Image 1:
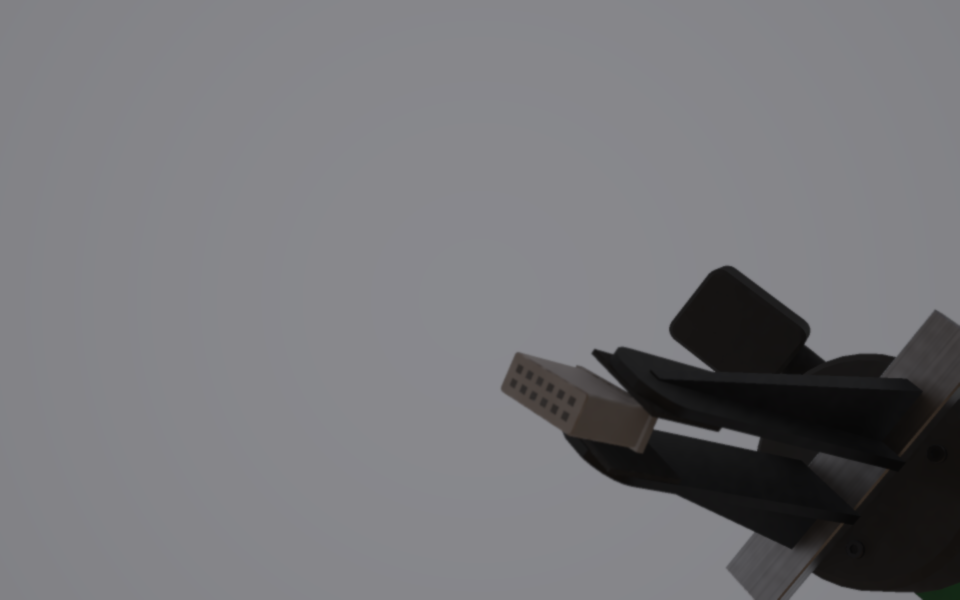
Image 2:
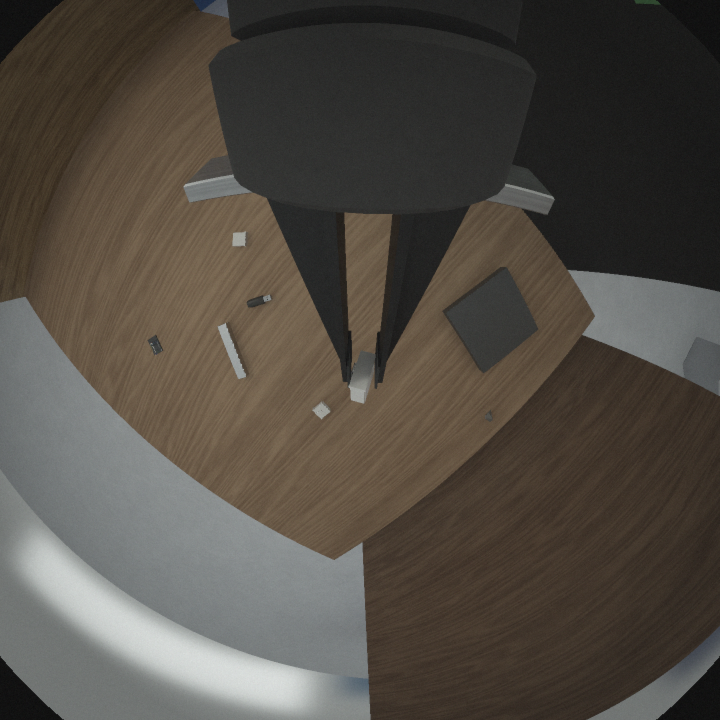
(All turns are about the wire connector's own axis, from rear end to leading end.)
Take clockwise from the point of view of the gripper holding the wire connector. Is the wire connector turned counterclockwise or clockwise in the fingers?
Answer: clockwise

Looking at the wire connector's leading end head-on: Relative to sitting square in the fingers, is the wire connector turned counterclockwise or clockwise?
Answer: counterclockwise

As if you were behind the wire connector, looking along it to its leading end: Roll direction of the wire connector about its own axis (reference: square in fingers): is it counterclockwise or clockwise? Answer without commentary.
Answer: clockwise
